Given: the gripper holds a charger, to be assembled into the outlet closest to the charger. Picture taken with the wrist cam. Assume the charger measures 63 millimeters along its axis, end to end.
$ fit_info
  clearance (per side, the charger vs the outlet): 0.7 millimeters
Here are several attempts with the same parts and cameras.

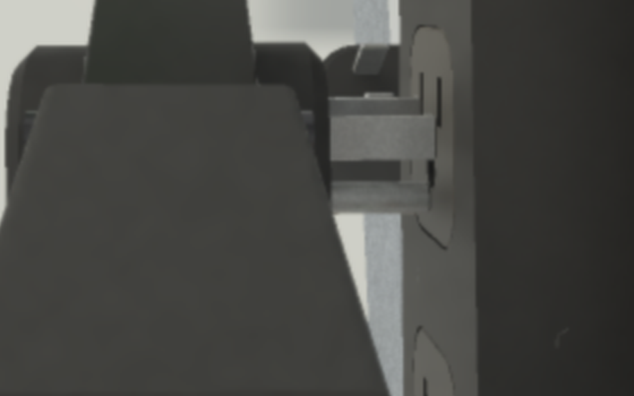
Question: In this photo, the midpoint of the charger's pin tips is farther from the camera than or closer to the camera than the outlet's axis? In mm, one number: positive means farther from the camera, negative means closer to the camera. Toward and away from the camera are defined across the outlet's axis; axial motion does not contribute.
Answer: -3.3

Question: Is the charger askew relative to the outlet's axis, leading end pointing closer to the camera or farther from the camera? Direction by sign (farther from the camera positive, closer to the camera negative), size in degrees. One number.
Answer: -2

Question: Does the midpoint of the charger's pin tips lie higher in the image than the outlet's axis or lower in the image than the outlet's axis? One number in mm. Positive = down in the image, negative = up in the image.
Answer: 4.3
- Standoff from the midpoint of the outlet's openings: 1.1 mm

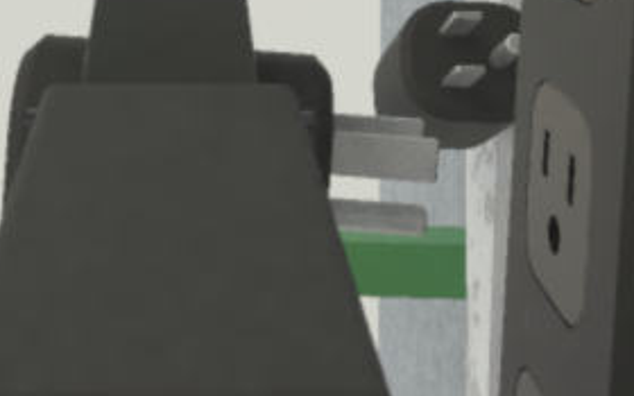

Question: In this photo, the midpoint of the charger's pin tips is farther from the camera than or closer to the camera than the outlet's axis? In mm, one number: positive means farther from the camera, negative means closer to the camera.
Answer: -0.7

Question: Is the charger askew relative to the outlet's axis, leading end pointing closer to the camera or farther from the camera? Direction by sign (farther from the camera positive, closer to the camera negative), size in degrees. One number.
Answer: -1

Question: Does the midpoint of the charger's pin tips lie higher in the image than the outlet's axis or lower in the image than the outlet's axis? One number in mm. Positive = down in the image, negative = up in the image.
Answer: -1.7
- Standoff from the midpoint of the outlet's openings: 20.2 mm
